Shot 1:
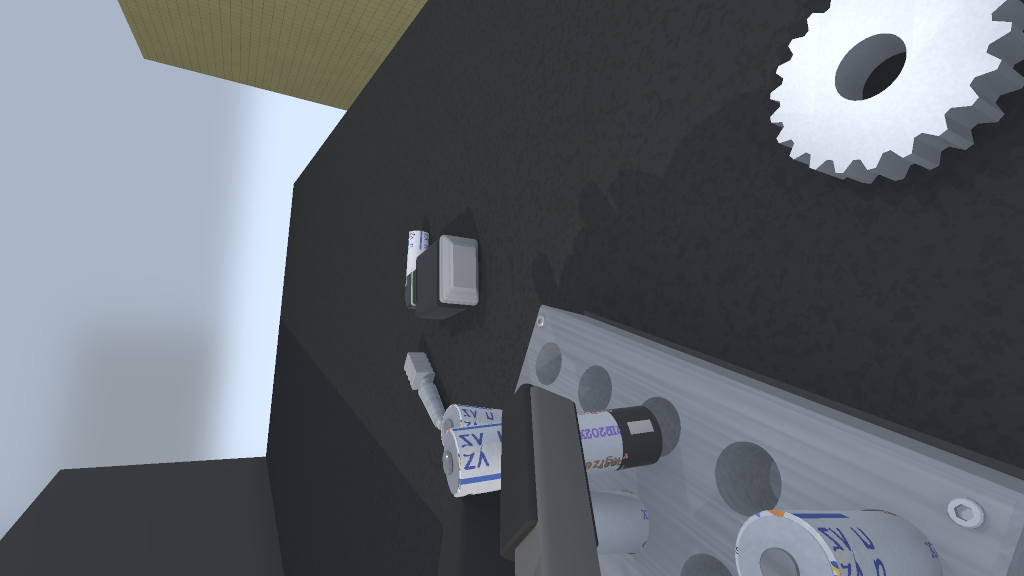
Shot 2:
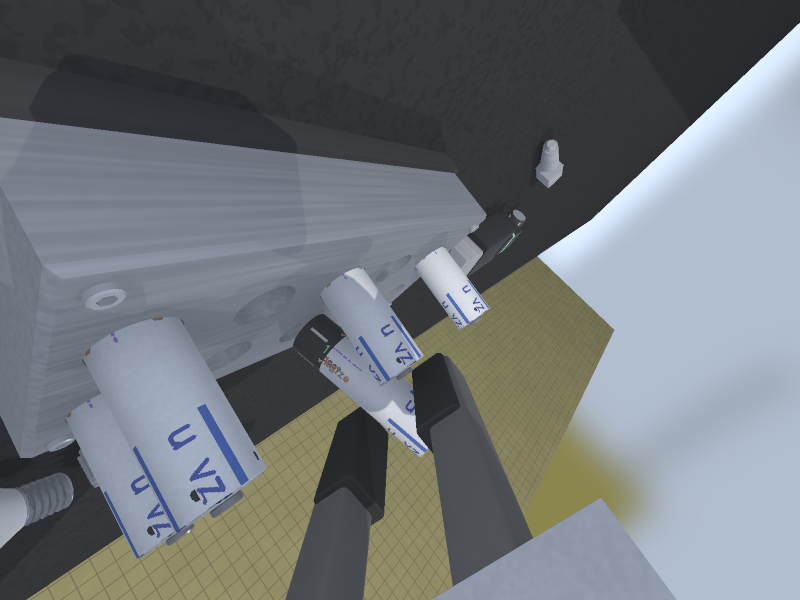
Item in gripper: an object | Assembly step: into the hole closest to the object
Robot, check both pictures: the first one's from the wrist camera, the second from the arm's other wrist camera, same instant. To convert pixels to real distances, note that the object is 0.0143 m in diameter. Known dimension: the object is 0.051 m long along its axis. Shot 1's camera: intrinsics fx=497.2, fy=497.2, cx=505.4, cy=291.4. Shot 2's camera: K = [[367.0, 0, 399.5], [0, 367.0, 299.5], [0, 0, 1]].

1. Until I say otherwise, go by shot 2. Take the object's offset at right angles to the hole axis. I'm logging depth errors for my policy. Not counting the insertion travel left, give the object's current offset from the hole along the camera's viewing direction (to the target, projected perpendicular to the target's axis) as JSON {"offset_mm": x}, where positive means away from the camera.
{"offset_mm": -2}
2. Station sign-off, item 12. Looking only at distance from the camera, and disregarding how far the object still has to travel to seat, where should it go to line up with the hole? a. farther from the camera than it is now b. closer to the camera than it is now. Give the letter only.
a
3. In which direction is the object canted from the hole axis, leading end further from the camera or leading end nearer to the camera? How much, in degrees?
7.3° further
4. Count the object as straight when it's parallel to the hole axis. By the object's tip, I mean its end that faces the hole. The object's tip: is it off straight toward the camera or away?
Away, by 7.3°.
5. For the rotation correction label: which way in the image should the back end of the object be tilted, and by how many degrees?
Left, 15.7°
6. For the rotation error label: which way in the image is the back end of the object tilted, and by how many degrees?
Right, 15.7°
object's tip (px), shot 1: (645, 434)
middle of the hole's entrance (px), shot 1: (656, 426)
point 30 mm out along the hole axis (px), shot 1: (563, 414)
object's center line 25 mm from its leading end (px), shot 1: (555, 447)
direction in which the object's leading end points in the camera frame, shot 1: [0.94, -0.02, 0.34]
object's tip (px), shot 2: (309, 331)
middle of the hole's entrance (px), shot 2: (300, 329)
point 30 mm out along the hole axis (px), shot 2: (351, 409)
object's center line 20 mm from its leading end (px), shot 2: (356, 371)
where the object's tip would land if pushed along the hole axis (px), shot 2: (304, 324)
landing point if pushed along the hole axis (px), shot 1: (652, 435)
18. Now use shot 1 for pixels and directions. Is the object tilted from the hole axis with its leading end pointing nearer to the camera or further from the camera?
nearer
